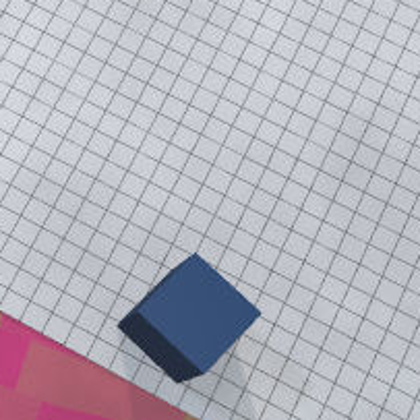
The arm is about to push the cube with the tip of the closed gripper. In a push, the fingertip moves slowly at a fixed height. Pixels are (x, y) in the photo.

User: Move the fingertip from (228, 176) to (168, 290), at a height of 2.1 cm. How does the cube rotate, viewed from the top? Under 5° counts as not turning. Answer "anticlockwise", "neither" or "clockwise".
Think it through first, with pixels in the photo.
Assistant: In the photo, it goes mostly down.
The center of mass is at (185, 319). Projected to the push's height, it's at (193, 315).
The push's line passes left of the center of mass.
Pushing down, left of the center of mass, turns it counterclockwise.
Answer: anticlockwise
